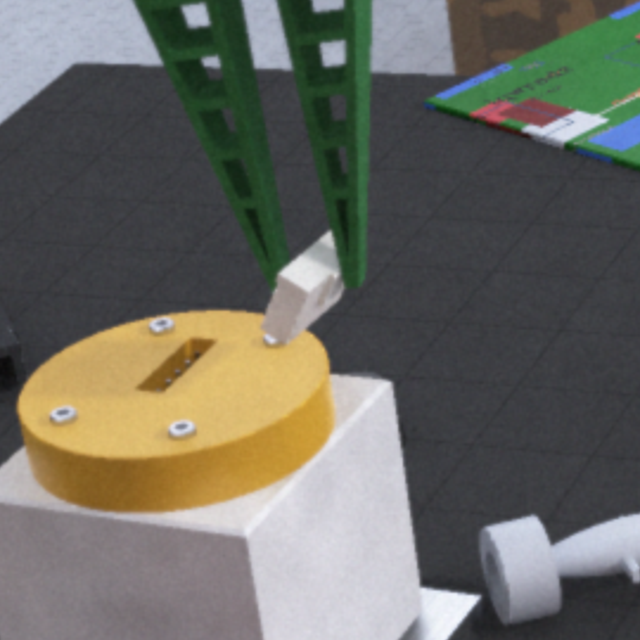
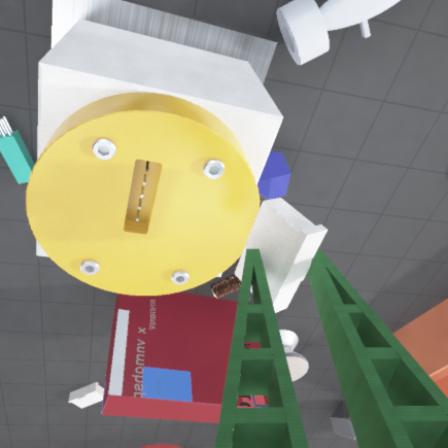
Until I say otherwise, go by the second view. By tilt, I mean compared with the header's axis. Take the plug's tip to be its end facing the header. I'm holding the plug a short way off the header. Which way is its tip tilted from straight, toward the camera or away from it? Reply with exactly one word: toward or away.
toward

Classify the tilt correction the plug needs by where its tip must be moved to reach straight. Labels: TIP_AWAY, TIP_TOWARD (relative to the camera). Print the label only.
TIP_AWAY

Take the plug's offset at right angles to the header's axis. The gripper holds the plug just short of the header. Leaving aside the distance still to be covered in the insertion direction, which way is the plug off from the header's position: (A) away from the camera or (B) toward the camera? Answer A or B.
A

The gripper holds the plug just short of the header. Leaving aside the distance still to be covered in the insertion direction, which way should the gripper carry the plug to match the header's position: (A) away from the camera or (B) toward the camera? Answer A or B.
B

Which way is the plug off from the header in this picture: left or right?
right

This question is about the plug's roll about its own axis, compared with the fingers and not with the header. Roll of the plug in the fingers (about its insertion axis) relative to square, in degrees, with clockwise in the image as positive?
16°

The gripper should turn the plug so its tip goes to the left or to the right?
So the tip goes to the right.

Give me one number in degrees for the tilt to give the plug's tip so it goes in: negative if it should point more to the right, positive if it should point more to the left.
-28°

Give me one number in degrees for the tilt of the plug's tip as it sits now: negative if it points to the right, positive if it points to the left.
+28°
